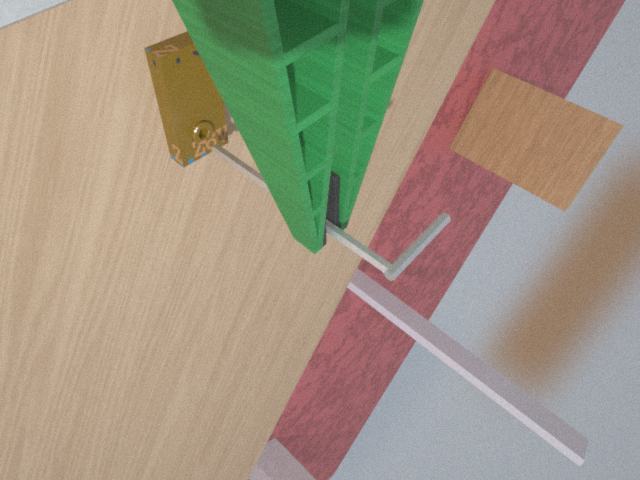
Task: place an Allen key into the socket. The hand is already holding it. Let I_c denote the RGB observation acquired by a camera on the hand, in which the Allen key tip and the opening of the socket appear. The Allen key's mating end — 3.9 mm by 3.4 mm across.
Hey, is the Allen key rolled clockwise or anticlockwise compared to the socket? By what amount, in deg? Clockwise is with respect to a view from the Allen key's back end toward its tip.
Hard to tell from this view: somewhere between 22 degrees clockwise and 9 degrees anticlockwise. I'd look again from closer, or from another side.
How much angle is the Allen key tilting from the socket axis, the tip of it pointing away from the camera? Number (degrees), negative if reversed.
-2
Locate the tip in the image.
(215, 148)
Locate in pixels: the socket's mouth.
(204, 133)
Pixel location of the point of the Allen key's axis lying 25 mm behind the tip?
(263, 181)
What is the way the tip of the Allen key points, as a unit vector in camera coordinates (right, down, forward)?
[-0.74, -0.53, 0.41]
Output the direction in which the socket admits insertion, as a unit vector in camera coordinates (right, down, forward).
[-0.73, -0.54, 0.43]
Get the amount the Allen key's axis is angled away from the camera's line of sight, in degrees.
50
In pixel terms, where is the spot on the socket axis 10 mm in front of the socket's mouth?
(221, 146)
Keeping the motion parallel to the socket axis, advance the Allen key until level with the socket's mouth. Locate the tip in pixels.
(202, 138)
